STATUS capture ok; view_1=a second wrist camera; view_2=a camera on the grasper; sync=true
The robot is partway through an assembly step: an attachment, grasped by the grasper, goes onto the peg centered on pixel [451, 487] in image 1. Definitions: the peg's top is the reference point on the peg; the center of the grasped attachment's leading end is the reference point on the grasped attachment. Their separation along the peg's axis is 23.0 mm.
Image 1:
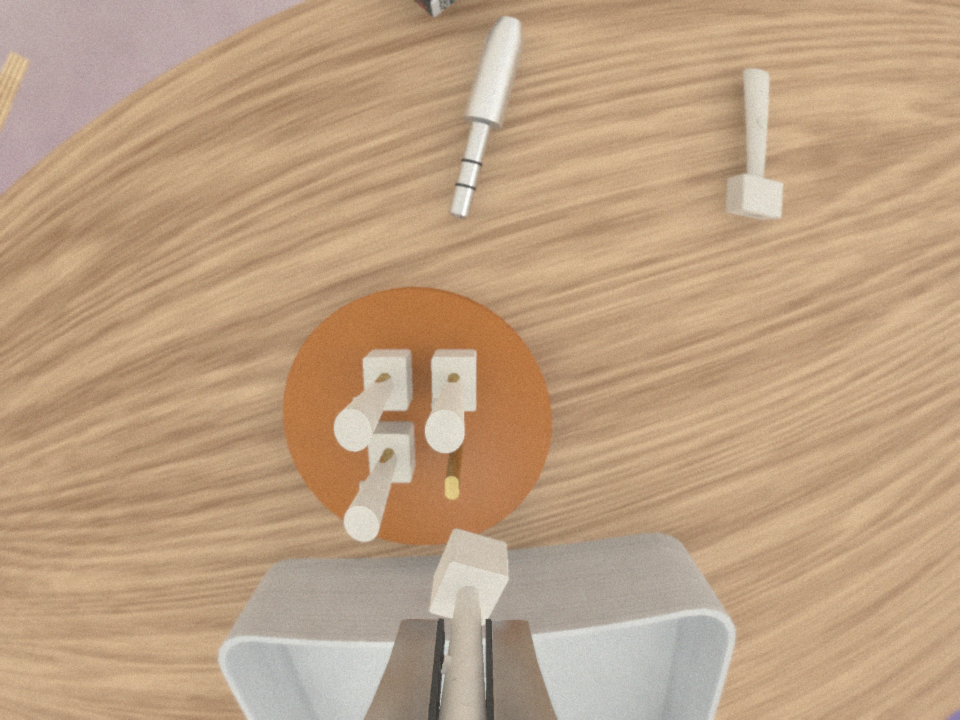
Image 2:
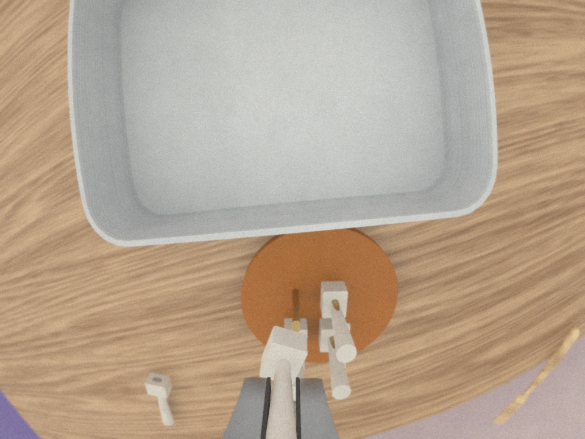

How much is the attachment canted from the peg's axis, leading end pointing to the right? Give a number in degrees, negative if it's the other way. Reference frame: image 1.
0

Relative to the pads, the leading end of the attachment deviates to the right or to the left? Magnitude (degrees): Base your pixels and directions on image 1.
Right, 1°

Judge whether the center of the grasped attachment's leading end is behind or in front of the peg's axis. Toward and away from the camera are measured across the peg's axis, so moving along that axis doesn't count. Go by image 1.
Behind

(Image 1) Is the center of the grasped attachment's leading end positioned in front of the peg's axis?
No

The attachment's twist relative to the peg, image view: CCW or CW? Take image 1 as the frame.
CW

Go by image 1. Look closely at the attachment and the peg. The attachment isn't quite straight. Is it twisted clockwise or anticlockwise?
clockwise

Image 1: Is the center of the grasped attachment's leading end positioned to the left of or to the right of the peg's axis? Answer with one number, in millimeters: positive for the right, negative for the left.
+5.5

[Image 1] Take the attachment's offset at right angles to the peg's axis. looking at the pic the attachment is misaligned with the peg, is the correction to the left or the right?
to the left

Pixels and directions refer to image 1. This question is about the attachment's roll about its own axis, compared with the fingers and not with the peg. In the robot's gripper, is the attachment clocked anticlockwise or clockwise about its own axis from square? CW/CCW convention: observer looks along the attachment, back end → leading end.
Clockwise

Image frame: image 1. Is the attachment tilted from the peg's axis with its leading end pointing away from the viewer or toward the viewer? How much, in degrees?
Toward, 5°
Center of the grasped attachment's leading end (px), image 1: (469, 560)
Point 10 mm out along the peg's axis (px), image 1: (449, 506)
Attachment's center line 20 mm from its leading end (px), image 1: (466, 624)
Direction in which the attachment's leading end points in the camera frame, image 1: [0.01, -0.28, 0.96]
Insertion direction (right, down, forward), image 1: [0.00, -0.21, 0.98]
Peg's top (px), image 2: (296, 326)
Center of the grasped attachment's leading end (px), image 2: (283, 346)
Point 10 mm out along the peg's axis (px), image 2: (296, 340)
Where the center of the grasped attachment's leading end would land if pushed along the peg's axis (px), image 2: (284, 313)
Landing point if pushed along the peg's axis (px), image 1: (471, 511)
